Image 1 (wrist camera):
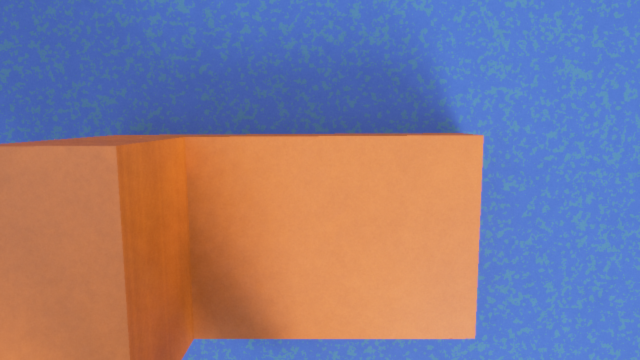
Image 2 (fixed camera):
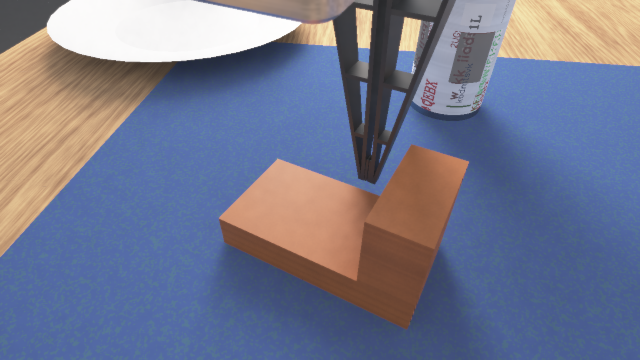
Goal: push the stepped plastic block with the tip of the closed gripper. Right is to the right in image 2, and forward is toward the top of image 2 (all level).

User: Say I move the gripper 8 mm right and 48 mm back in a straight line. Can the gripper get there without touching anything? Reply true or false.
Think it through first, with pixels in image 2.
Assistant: Path of the gripper's tip: (368, 178) to (395, 249)
Height above the table: 9 mm to 9 mm
After 16 mm, a finger hits the stepped plastic block at (411, 145).
Answer: false
